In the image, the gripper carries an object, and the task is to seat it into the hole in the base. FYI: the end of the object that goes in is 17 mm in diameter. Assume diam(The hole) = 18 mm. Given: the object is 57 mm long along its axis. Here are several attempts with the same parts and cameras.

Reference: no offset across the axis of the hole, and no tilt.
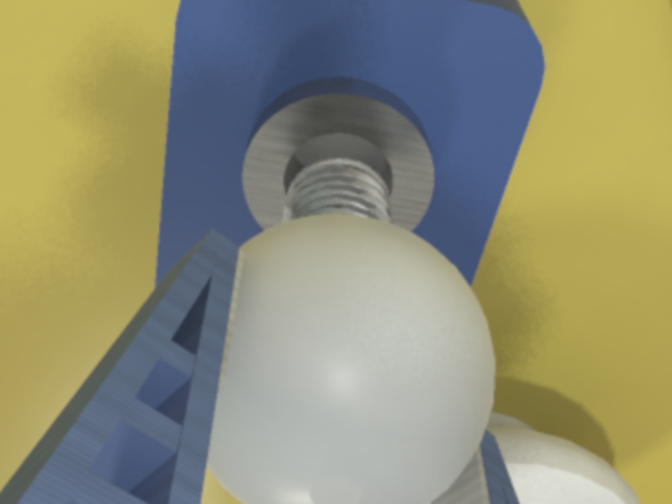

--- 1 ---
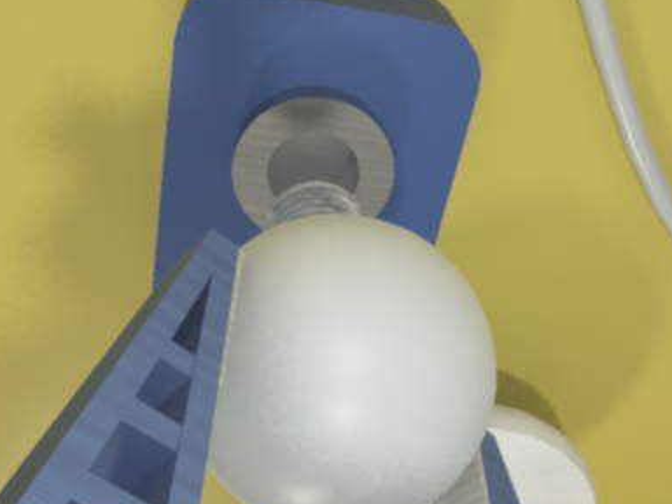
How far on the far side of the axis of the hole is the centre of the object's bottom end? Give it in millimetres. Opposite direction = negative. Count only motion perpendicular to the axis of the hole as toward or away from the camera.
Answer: -5
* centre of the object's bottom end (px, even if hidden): (314, 227)

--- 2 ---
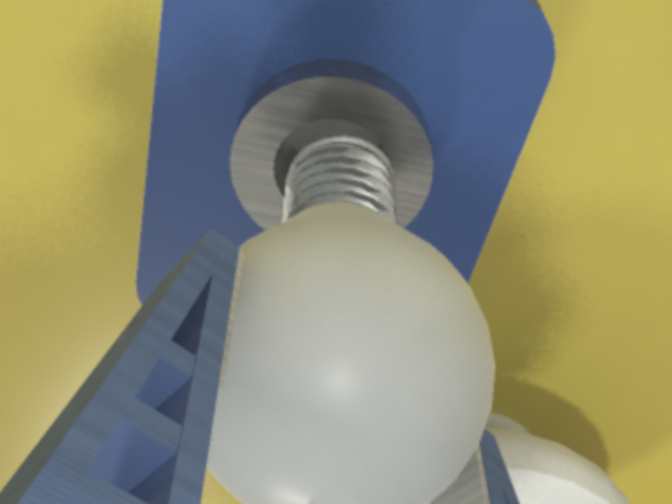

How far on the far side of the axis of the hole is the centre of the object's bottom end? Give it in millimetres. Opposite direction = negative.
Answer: 1
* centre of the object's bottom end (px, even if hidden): (341, 178)

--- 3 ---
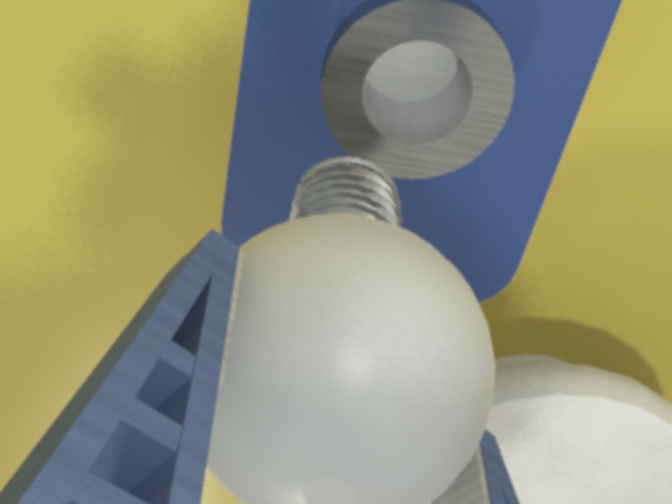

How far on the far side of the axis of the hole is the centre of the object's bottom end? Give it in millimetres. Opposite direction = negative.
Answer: 11
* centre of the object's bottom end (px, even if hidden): (346, 200)

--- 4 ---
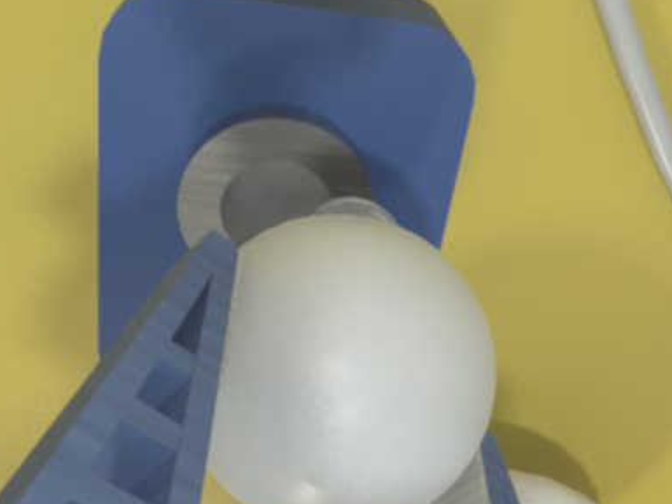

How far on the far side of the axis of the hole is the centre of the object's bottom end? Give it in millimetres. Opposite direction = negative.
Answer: 6
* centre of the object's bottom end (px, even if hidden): (351, 243)

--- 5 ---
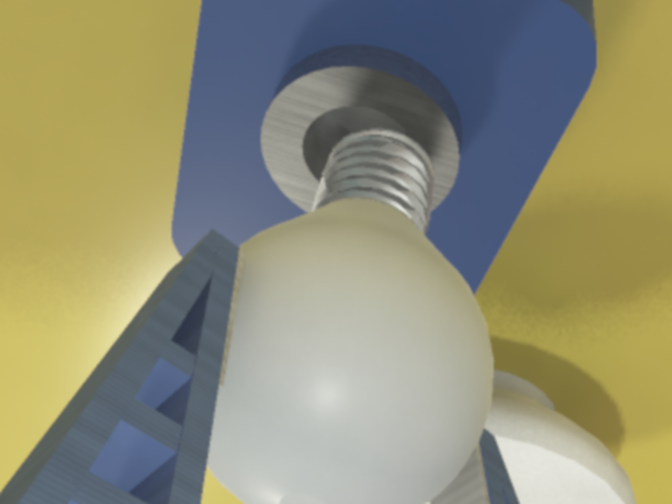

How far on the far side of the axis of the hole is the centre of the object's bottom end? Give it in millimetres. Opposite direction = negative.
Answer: -1
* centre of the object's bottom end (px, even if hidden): (380, 171)
